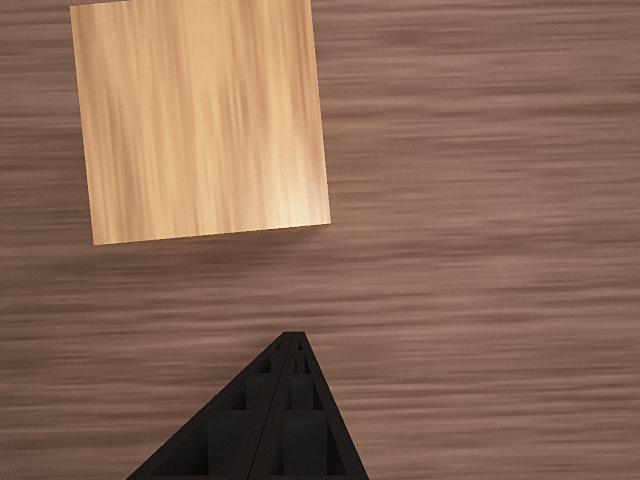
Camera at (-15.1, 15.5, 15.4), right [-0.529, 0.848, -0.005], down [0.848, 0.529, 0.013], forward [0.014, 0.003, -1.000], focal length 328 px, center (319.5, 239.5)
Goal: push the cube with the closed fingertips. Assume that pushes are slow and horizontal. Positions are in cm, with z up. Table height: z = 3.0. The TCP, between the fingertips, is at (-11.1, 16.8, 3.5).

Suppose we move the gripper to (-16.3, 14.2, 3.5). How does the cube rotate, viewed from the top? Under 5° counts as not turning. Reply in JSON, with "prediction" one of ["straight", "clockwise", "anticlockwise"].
{"prediction": "anticlockwise"}

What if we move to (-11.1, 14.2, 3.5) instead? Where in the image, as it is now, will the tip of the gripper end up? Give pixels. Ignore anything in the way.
(233, 310)
